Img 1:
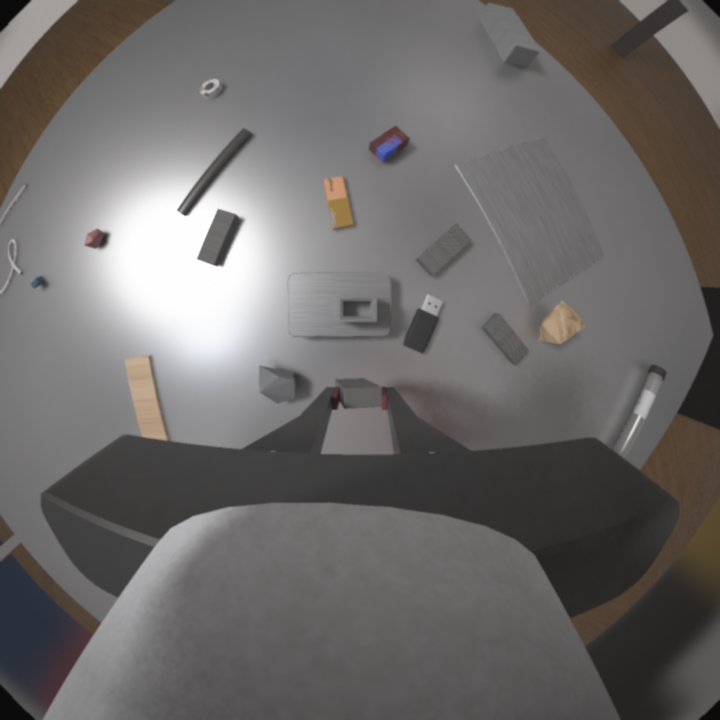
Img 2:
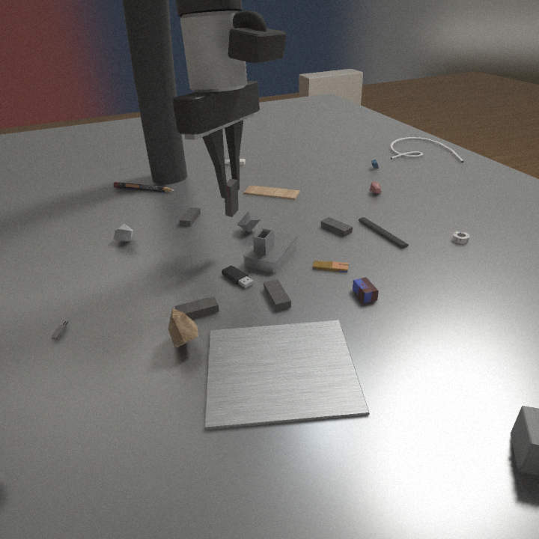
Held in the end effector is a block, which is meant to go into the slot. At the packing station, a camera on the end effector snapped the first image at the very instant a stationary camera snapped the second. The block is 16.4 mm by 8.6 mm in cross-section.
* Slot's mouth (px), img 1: (357, 308)
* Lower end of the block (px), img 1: (349, 386)
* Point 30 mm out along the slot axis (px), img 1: (359, 308)
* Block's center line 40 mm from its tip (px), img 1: (362, 397)
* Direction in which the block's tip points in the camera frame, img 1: [-0.20, -0.03, 0.98]
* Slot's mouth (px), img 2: (263, 233)
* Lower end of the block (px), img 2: (232, 212)
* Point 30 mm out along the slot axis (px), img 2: (262, 209)
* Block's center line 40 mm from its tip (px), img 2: (230, 183)
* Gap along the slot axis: 16.7 mm
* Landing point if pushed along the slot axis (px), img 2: (233, 225)
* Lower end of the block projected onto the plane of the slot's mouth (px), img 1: (349, 379)
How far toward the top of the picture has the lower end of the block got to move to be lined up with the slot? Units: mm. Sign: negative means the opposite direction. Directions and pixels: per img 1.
42.6
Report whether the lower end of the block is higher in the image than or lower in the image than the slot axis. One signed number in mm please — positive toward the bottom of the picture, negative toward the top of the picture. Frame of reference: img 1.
42.6
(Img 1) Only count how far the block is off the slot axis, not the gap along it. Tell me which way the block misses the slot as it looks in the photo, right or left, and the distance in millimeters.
Left, 5.0 millimeters
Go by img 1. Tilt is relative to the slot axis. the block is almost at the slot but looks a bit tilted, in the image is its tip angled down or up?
its tip is angled down.
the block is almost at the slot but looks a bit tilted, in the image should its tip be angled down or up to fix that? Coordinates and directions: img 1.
its tip should be angled up.
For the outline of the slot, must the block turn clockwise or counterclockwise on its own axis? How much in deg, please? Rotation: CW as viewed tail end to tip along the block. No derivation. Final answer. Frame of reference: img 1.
0 degrees
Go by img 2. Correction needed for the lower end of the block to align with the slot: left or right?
Right
